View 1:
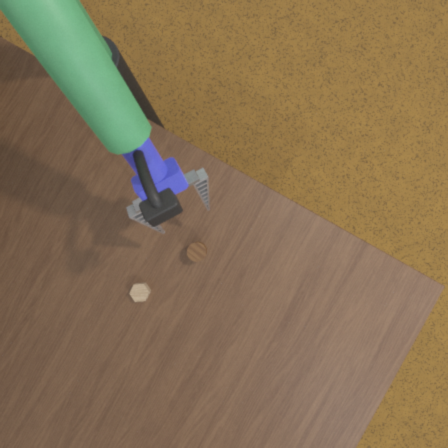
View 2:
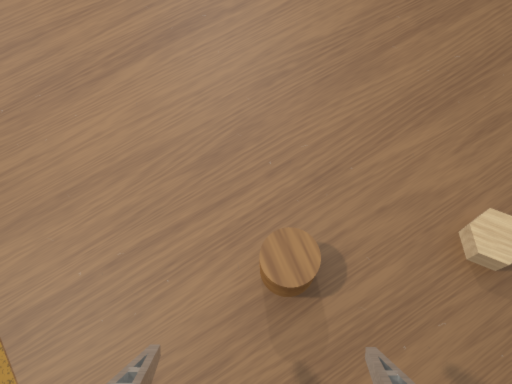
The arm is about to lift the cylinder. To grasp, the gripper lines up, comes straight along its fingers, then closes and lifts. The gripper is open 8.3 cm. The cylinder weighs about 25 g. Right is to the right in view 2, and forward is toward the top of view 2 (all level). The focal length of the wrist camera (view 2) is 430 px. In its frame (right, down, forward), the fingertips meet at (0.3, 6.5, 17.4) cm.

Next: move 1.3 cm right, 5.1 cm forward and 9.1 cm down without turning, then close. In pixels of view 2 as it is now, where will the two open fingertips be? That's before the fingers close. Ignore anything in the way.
(218, 271) and (346, 272)

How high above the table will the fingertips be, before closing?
2.2 cm

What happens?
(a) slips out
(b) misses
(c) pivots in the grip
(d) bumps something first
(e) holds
e

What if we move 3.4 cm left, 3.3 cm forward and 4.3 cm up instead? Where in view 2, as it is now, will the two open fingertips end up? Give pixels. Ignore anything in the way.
(43, 241) and (284, 243)

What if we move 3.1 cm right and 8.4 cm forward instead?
(239, 163) and (413, 164)

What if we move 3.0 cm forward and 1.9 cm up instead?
(156, 266) and (368, 268)

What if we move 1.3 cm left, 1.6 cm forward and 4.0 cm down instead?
(155, 320) and (319, 322)

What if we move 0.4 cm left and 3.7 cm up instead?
(124, 345) and (379, 348)

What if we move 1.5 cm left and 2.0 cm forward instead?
(128, 301) and (324, 303)
